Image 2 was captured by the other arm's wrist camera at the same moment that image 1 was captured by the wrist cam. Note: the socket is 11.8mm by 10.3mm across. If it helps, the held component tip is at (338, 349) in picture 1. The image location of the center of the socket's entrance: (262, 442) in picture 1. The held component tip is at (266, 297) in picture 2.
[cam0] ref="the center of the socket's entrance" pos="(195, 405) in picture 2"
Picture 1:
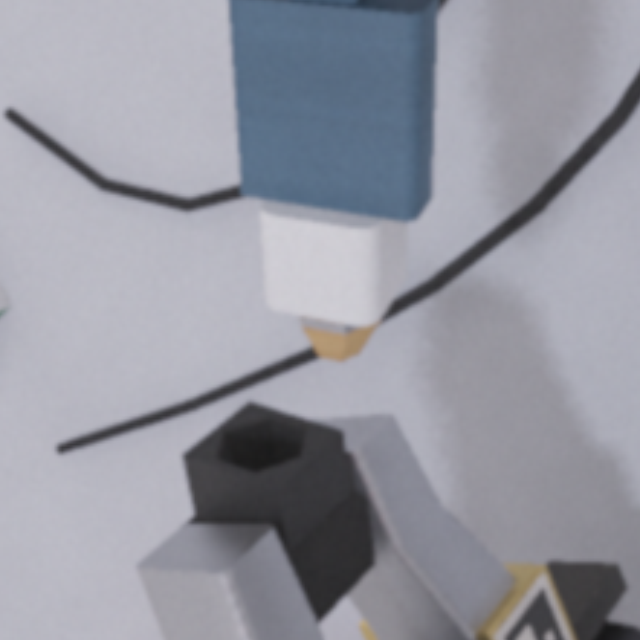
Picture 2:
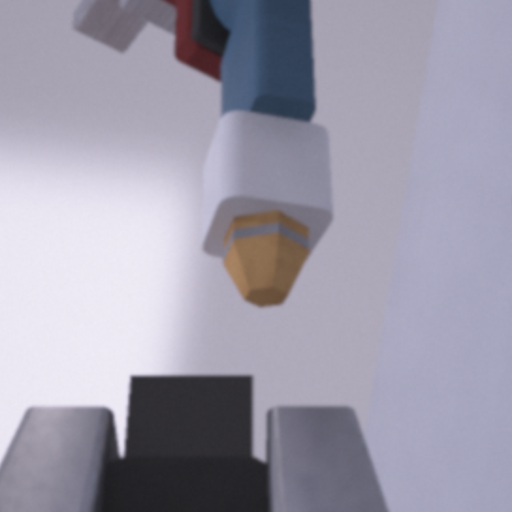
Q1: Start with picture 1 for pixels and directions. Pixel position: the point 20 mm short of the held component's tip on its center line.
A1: (335, 206)
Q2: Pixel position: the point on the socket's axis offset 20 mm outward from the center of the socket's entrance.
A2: (239, 304)
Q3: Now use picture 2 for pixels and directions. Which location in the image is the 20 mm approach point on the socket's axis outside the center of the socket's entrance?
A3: (199, 271)
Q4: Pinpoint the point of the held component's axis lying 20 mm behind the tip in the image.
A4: (264, 161)
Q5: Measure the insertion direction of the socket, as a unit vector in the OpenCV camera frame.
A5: [0.00, 0.87, -0.50]
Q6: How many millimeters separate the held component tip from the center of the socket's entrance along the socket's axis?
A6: 10.9 mm
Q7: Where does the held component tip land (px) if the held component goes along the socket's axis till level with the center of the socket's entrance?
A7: (267, 377)
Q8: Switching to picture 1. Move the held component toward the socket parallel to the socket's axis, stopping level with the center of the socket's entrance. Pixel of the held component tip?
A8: (347, 422)
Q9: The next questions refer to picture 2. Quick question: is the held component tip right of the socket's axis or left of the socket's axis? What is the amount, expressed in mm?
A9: Right, 8.5 mm
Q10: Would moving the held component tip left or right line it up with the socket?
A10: Left
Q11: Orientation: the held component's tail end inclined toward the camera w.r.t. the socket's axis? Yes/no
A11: Yes
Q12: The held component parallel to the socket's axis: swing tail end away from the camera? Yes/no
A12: Yes
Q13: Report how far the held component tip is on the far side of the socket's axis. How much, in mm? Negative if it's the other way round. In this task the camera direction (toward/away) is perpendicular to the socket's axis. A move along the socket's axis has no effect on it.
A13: -7.4
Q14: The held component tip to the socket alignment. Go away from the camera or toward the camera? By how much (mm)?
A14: Away, 7.4 mm
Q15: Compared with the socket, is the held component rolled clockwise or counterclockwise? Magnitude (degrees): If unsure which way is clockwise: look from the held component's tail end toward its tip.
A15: Counterclockwise, 14°
